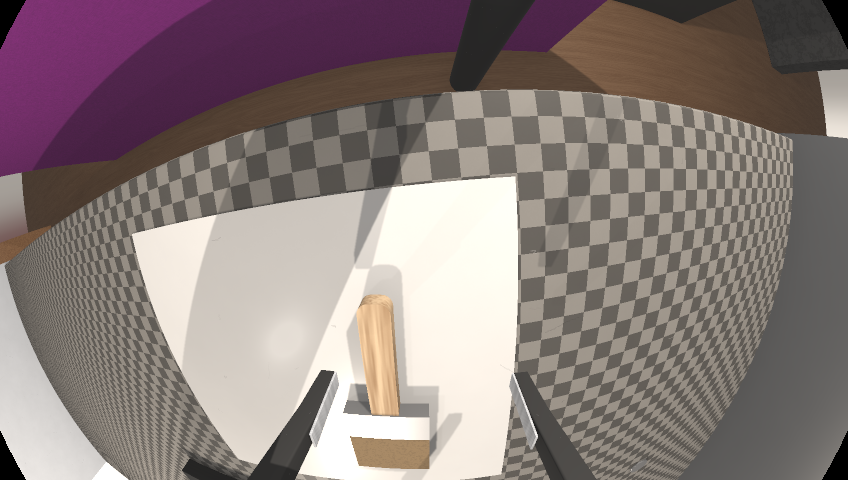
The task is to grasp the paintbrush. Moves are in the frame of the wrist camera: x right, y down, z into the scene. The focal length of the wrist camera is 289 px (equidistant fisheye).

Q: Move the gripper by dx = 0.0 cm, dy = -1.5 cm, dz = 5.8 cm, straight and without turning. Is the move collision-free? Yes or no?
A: No

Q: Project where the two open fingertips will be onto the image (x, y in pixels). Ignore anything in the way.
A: [361, 319] and [488, 321]

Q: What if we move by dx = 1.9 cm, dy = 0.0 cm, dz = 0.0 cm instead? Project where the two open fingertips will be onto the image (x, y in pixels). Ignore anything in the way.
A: [375, 380] and [545, 375]

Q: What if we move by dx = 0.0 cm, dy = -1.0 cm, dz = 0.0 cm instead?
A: [336, 359] and [512, 361]

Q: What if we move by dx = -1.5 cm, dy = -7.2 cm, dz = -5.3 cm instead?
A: [233, 227] and [526, 227]

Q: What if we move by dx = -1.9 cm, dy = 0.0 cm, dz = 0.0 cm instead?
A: [303, 374] and [472, 382]
